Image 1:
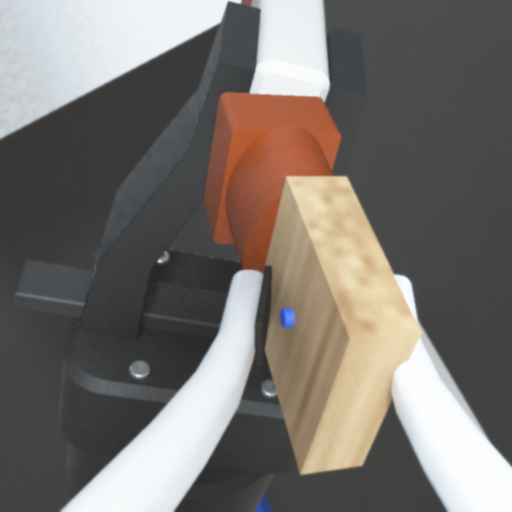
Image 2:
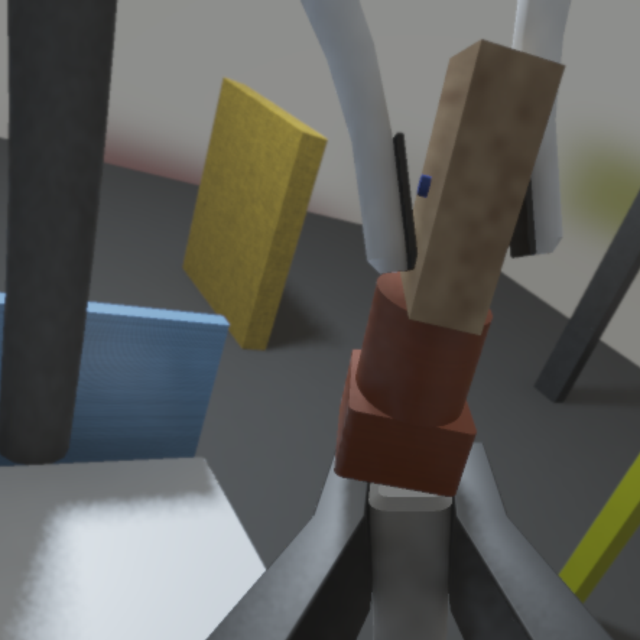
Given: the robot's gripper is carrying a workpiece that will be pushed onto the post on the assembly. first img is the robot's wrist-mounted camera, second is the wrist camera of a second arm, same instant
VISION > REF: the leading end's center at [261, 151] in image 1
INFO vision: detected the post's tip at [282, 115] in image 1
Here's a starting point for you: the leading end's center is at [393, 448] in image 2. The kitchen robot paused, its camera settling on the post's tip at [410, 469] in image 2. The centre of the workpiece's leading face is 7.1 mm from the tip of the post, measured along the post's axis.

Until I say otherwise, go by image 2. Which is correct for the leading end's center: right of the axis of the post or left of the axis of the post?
left

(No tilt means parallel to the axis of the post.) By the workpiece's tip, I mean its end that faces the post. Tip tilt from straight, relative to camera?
1.8° toward the camera.

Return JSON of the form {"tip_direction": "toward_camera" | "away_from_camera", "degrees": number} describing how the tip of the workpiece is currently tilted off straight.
{"tip_direction": "toward_camera", "degrees": 1.8}

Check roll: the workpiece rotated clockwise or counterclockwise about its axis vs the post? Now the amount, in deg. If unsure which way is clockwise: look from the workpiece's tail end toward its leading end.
counterclockwise, 3.4°

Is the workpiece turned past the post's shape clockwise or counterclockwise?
counterclockwise

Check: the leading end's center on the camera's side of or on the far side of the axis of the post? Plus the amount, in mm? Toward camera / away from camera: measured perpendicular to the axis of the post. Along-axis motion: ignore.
camera's side, 4.3 mm

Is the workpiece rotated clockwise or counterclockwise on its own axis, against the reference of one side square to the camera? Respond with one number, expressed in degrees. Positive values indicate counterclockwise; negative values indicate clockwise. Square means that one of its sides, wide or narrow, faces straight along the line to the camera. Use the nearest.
9.2

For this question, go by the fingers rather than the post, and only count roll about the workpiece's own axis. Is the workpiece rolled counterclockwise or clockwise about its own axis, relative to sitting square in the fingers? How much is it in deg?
clockwise, 11.6°

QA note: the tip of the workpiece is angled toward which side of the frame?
Left
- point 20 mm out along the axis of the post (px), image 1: [282, 178]
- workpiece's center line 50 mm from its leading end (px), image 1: [336, 355]
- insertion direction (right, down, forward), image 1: [-0.04, -0.66, 0.75]
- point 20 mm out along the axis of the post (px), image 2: [410, 369]
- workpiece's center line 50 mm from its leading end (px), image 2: [477, 138]
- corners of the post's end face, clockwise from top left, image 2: [382, 446], [439, 446], [443, 496], [378, 496]
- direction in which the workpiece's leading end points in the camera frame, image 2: [-0.25, 0.87, 0.43]
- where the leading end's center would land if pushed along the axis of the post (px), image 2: [393, 482]
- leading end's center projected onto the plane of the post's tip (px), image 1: [262, 130]

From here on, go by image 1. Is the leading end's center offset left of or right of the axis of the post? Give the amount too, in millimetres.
left, 3.9 mm

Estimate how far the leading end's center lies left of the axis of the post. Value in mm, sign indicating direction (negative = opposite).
3.9
